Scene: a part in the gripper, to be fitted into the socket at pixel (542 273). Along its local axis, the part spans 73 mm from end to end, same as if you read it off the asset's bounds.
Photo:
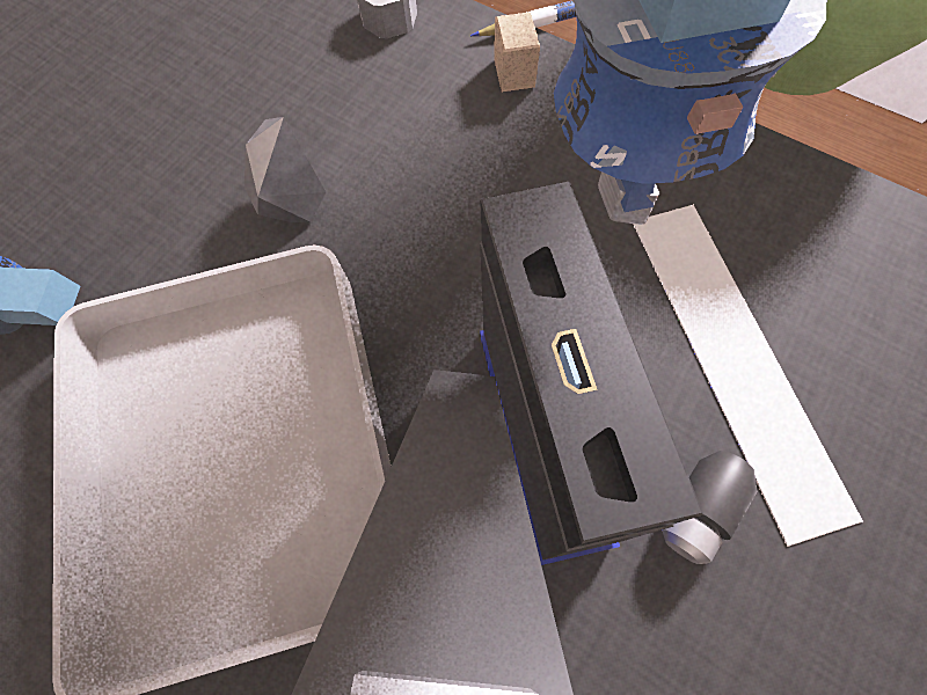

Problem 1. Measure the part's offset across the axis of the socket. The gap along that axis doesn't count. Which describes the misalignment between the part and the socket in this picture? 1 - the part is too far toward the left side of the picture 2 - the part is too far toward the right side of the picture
2

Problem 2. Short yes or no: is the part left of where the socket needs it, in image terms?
No

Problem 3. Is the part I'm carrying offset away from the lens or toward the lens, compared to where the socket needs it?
It's offset away from the lens.
